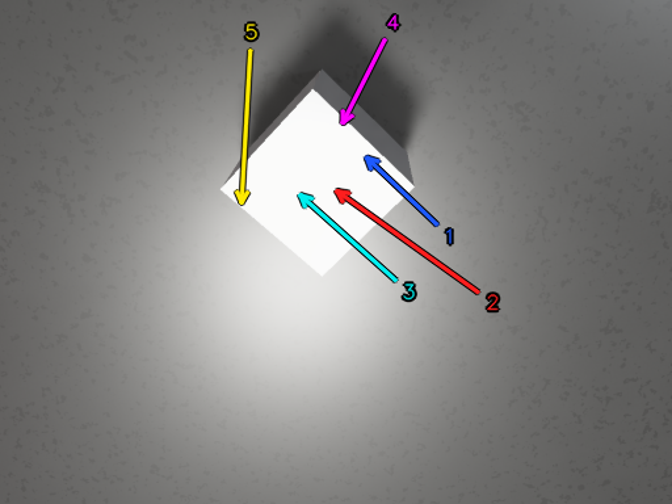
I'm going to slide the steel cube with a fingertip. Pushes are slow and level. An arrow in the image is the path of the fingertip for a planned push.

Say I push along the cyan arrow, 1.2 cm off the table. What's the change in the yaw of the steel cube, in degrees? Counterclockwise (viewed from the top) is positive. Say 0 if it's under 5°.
-36
